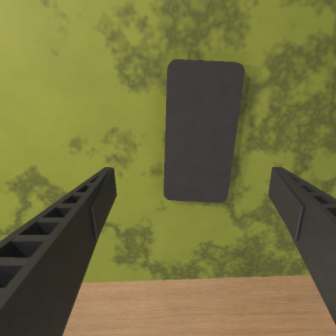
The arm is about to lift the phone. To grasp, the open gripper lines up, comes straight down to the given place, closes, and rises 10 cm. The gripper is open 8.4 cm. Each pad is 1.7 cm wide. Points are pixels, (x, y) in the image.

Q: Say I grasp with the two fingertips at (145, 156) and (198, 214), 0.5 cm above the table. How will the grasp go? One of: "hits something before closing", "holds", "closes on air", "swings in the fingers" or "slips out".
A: slips out
